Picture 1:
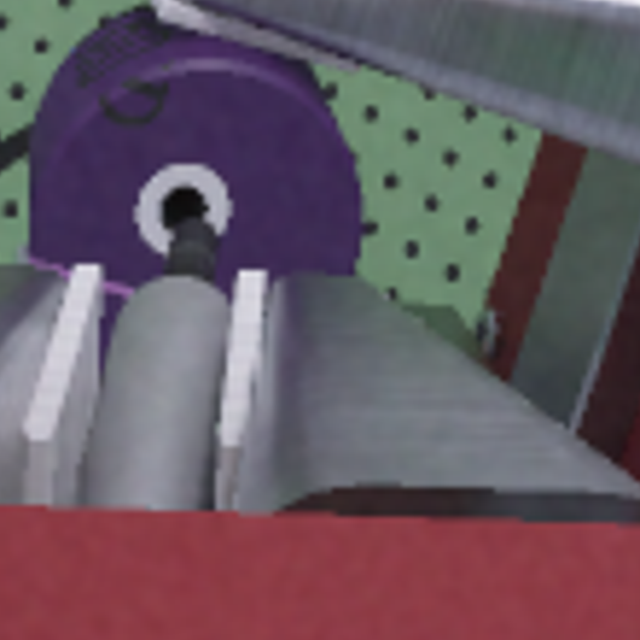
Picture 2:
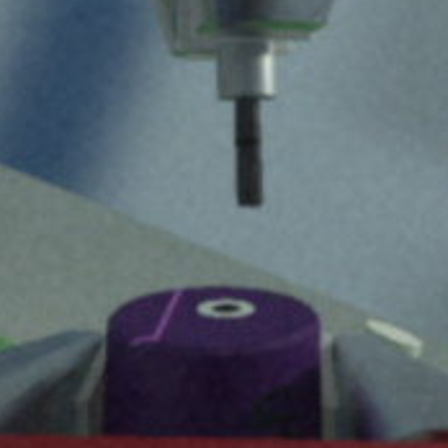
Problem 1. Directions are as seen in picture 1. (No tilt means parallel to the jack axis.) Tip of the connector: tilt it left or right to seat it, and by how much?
Left by 9°
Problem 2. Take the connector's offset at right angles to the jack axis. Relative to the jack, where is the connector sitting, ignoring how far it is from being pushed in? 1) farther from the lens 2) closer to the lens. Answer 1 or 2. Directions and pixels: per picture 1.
2
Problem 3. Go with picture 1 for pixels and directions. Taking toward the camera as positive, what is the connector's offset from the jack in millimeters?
3 mm
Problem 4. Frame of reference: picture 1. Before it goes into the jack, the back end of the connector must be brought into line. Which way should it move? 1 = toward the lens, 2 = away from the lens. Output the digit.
2
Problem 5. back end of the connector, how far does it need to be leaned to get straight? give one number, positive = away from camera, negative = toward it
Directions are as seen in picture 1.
+2°
